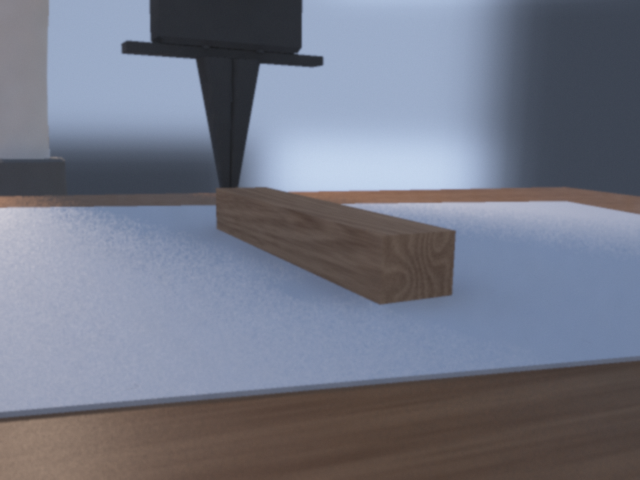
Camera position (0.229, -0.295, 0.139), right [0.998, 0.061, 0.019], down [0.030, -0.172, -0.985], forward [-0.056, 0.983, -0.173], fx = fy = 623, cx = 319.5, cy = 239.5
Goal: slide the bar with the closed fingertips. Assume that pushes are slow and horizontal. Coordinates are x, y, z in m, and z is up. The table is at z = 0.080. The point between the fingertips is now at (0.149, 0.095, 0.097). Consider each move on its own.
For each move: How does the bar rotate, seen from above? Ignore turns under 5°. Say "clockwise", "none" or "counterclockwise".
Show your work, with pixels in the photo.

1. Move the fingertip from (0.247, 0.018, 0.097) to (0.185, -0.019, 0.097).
Center of mass: (306, 229)
Path: (391, 216) to (256, 224)
Looking along the push, its line passes 0.005 m left of the center of mass.
Pushing on the left turns it clockwise.
Answer: clockwise

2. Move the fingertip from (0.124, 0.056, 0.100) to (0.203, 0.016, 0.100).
Center of mass: (306, 229)
Path: (172, 196) to (303, 209)
Looking along the push, its line passes 0.014 m left of the center of mass.
Pushing on the left turns it clockwise.
Answer: clockwise
